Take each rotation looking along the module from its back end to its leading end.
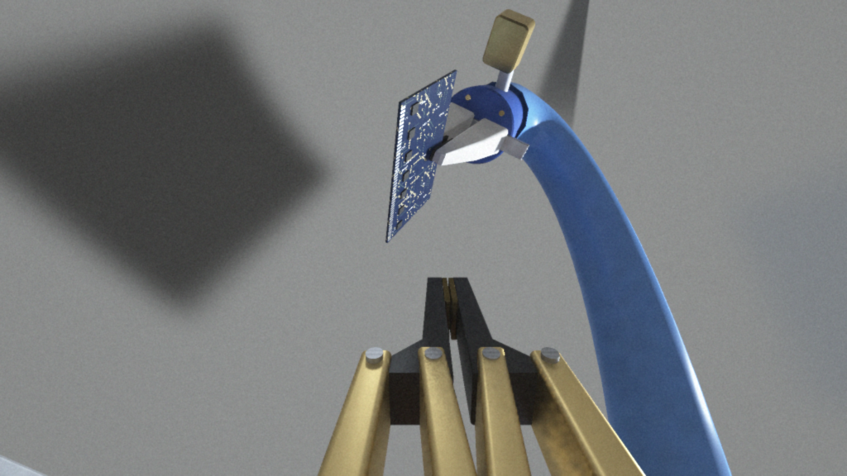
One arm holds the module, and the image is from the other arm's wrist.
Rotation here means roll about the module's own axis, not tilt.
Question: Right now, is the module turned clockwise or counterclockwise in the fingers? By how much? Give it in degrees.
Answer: clockwise, 5 degrees
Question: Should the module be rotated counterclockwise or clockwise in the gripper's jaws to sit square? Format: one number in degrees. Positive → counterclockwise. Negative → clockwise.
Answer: +5
